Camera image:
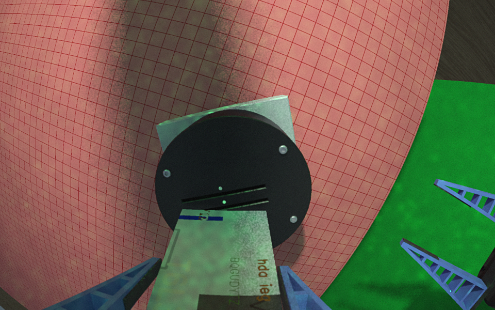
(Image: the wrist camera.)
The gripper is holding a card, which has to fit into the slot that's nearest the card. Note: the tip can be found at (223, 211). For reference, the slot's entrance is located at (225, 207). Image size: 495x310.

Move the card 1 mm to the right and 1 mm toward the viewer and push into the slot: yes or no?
No. Swing the card's rear end 3° toward the viewer, pivoting on its tip. Turn it 13° anticlockwise, as seen from its rear end. Then make that move, and push it straight in.
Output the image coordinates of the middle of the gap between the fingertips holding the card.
(217, 269)
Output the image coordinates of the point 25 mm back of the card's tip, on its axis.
(220, 235)
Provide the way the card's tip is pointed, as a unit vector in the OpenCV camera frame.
[-0.03, -0.34, 0.94]
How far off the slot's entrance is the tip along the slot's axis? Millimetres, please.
4 mm
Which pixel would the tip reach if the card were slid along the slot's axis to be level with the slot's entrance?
(224, 208)
